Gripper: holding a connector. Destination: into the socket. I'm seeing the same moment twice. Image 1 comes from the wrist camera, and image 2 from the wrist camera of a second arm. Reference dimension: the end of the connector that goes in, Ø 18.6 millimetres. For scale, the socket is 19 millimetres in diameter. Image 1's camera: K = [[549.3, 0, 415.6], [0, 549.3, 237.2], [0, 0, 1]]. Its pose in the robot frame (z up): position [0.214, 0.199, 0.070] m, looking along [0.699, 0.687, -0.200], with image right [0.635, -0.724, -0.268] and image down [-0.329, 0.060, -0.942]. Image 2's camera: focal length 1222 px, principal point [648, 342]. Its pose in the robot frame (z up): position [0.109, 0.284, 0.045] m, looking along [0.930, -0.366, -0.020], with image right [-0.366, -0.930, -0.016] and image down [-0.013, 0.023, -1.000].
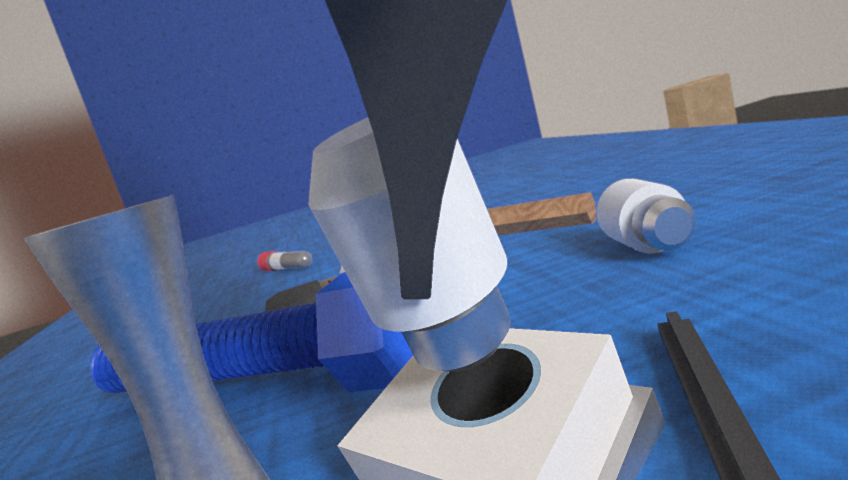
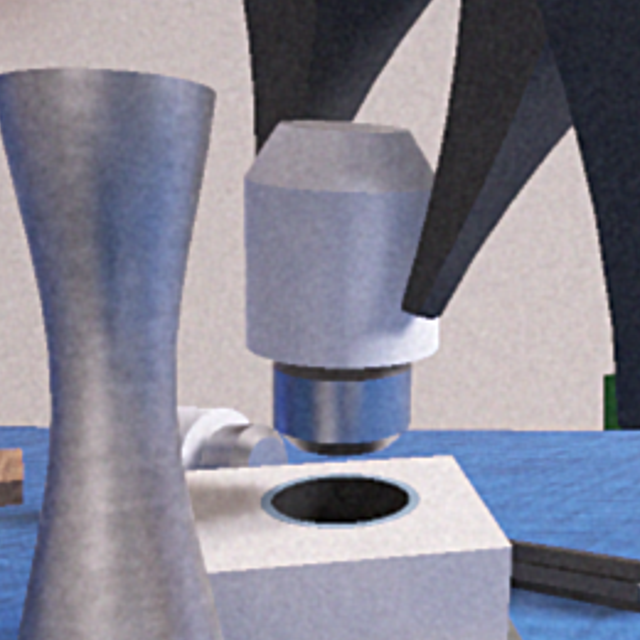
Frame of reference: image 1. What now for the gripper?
It's lined up and straight, so guide it straight in.
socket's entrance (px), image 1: [484, 382]
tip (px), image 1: [467, 346]
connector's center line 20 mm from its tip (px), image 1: [422, 254]
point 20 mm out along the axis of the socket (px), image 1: [442, 295]
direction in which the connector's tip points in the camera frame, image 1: [0.41, 0.84, 0.35]
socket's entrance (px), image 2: [341, 499]
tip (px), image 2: [342, 441]
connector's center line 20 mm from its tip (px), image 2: [343, 300]
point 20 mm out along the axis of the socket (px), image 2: [342, 362]
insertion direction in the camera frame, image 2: [-0.07, 0.97, 0.23]
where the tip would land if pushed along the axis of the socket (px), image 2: [341, 499]
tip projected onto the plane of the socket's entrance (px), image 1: [484, 382]
